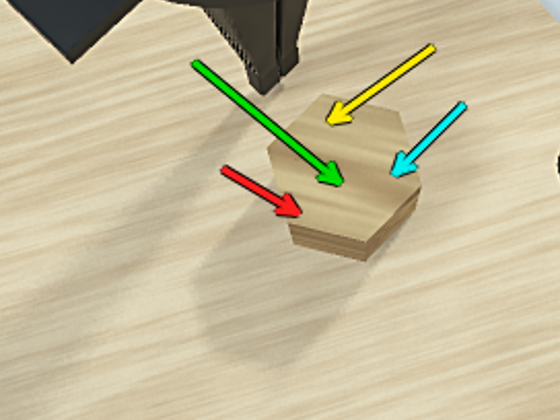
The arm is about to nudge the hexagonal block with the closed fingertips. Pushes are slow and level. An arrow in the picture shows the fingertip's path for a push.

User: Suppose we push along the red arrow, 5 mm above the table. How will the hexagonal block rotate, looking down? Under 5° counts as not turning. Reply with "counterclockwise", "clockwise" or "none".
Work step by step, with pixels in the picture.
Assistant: The push goes from (224, 169) to (296, 212).
In the picture, it goes mostly right.
The center of mass is at (344, 180). Projected to the push's height, it's at (344, 189).
The push's line passes below the center of mass.
Pushing right, below the center of mass, turns it counterclockwise.
Answer: counterclockwise
